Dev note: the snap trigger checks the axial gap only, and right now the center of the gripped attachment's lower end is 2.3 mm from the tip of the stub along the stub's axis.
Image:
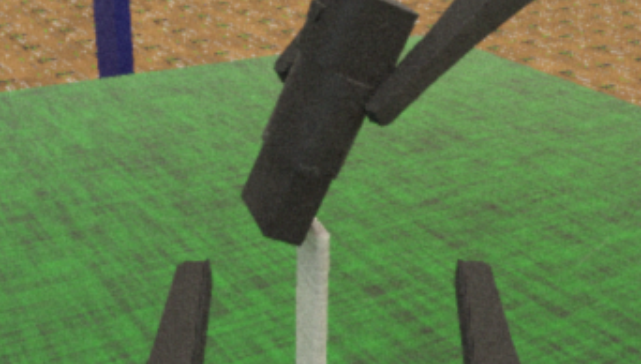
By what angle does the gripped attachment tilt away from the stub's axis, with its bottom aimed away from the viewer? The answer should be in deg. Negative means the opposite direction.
-5

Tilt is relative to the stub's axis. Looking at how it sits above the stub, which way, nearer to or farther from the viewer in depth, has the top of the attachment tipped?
Away from the viewer

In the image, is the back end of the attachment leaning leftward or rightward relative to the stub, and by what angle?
Rightward, 23°

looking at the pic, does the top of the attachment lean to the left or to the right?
right

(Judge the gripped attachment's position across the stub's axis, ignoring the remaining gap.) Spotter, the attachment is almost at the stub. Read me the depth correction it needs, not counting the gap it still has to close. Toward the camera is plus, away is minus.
-5 mm

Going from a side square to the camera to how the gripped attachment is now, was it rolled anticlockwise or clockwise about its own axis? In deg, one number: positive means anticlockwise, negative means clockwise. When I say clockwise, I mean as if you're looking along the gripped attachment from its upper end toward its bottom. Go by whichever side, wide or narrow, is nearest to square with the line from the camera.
25

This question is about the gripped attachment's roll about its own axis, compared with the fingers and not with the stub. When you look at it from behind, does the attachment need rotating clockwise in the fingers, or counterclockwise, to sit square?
counterclockwise

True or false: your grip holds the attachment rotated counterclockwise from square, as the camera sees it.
False

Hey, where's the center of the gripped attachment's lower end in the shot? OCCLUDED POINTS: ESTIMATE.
[269, 220]

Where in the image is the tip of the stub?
[313, 221]

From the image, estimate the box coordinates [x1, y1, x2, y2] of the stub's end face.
[300, 209, 326, 233]

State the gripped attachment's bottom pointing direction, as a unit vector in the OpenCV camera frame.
[-0.41, 0.87, 0.27]

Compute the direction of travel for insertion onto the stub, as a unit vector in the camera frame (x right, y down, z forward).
[-0.03, 0.92, 0.40]

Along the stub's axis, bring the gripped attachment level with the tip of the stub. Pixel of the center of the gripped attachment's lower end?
[269, 229]

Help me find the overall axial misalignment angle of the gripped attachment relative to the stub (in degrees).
24
